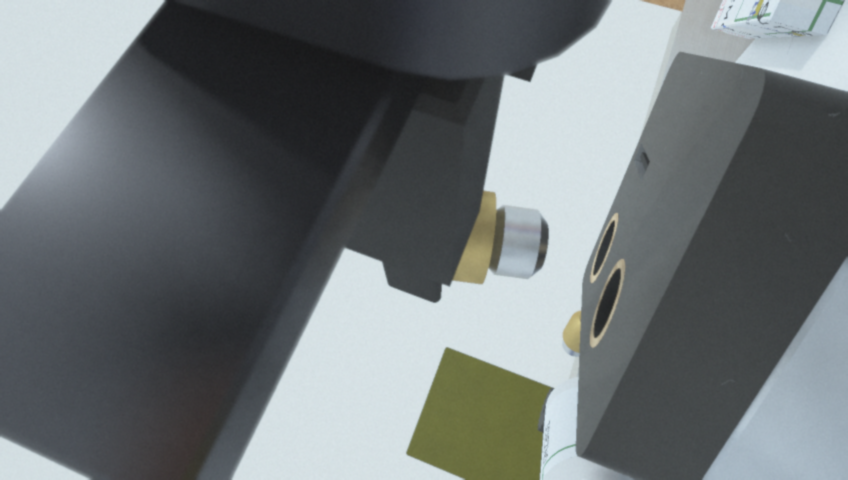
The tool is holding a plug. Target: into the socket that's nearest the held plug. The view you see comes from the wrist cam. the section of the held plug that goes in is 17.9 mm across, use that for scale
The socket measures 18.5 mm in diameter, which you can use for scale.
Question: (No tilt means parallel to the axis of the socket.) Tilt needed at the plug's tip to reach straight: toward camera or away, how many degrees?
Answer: Toward, 10°
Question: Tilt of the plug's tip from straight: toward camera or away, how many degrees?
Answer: Away, 10°
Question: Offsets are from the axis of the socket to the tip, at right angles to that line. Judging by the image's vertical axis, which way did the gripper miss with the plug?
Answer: Up
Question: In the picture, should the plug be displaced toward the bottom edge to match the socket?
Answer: Yes
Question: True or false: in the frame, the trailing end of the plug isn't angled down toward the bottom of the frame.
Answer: False
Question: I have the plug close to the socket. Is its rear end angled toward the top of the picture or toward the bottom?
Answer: Bottom
